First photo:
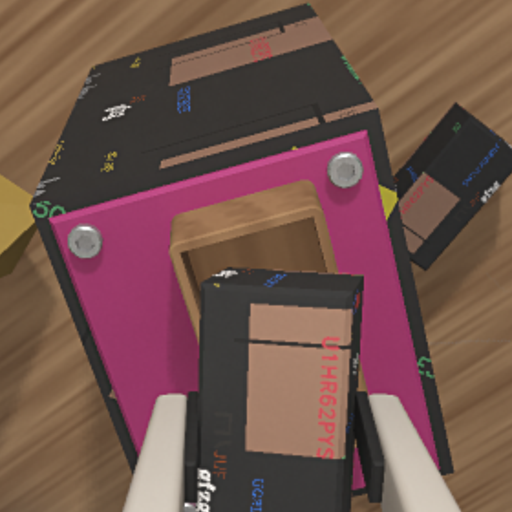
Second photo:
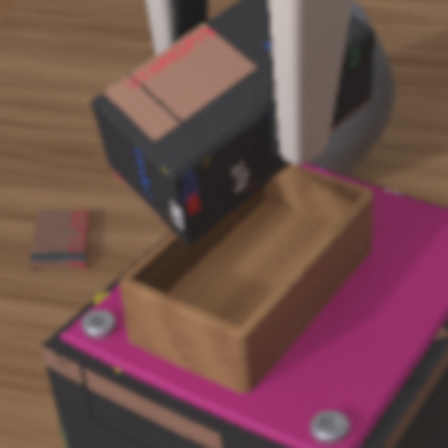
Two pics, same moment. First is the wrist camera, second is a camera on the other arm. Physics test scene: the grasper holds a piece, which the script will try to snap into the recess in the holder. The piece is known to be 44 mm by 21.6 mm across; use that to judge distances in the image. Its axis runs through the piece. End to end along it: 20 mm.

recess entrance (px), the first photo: [278, 349]
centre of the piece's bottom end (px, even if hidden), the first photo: [290, 404]
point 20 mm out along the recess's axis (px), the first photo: [287, 404]
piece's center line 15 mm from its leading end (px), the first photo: [275, 429]
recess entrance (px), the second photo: [253, 234]
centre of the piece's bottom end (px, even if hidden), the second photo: [243, 137]
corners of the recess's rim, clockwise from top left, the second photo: [129, 278], [264, 158], [364, 192], [240, 327]
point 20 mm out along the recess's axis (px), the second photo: [249, 145]
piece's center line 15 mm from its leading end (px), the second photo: [237, 83]
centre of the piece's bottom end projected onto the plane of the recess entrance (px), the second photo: [247, 236]
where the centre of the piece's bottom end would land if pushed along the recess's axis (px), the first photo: [280, 343]
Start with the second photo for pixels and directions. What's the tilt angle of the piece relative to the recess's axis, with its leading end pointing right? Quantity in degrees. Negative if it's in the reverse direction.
3
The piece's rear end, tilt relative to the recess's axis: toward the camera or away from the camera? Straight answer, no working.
toward
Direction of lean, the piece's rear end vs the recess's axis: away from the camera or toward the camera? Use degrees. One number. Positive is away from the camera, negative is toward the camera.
-21
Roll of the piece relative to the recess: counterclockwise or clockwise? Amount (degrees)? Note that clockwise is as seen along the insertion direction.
16° clockwise
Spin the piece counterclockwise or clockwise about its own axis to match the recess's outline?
counterclockwise
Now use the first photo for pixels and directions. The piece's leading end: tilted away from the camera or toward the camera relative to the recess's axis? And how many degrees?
18° away
